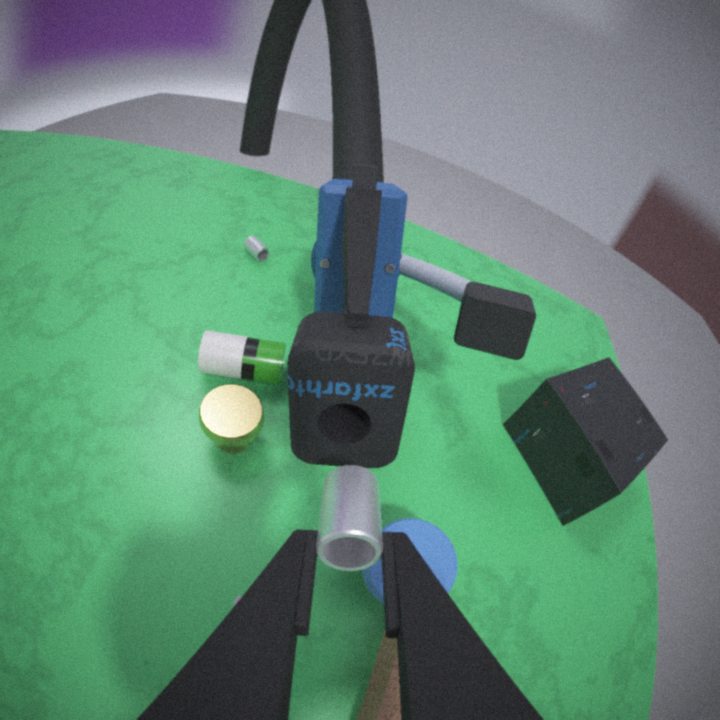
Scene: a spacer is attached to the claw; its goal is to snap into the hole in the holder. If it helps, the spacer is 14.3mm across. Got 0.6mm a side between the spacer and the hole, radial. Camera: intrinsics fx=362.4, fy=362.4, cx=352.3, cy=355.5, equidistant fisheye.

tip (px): (351, 486)
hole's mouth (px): (344, 424)
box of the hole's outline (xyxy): [317, 403, 371, 443]
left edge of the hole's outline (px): (317, 423)
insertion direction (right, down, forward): [0.02, -0.51, 0.86]
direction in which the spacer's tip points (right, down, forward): [0.01, -0.35, 0.94]
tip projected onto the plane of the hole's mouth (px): (352, 438)
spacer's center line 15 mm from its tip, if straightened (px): (349, 535)
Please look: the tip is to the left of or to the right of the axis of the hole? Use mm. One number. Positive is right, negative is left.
2.5
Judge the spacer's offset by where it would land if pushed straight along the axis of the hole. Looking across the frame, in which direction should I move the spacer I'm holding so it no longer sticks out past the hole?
To the left.
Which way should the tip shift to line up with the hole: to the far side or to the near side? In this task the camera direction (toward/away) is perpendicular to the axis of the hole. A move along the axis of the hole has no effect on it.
near side
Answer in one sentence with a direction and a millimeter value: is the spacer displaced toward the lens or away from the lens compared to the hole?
It is displaced 5.3 mm away from the lens.
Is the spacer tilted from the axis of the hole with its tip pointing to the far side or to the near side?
far side
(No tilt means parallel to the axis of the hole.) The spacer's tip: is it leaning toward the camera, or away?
away
